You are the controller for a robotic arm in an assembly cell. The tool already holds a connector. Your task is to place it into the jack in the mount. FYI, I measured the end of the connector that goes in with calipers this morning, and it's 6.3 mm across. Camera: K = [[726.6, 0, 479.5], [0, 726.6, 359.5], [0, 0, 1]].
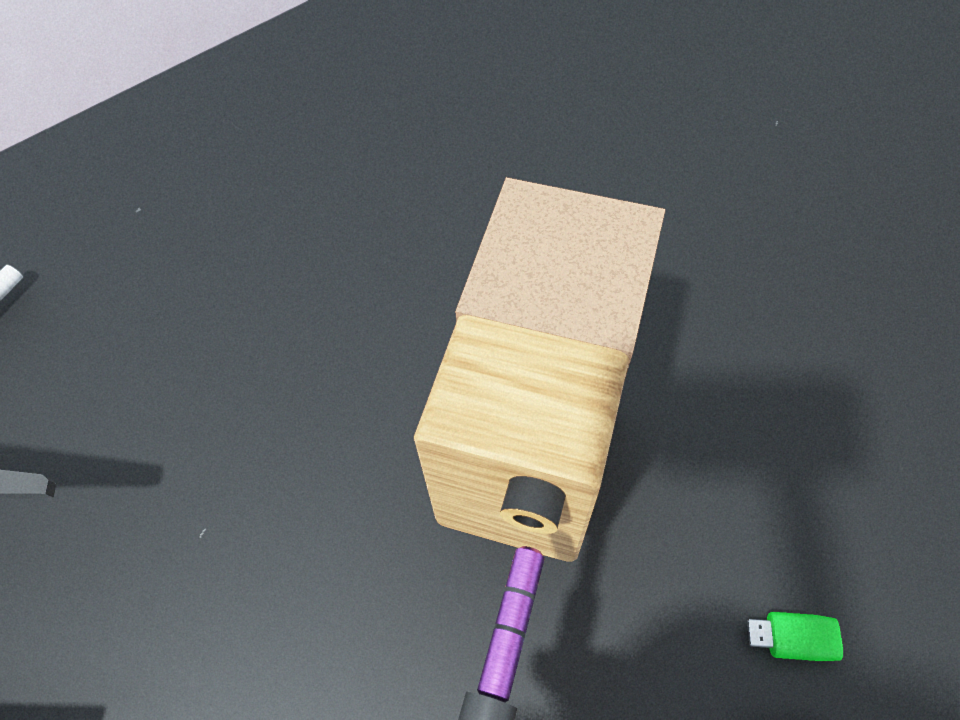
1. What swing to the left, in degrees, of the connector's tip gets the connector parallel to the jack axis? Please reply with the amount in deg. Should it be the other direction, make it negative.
0
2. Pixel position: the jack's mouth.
(528, 521)
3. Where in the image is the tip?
(531, 550)
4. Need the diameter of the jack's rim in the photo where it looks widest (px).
33 px
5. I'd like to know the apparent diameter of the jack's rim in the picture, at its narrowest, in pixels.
10 px
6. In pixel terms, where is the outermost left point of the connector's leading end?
(521, 547)
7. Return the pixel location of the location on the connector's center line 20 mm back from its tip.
(505, 647)
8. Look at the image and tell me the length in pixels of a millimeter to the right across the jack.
4.7
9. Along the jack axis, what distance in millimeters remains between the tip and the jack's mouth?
5.7 mm
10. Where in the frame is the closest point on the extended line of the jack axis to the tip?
(521, 547)
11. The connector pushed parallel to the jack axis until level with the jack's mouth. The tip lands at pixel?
(537, 524)
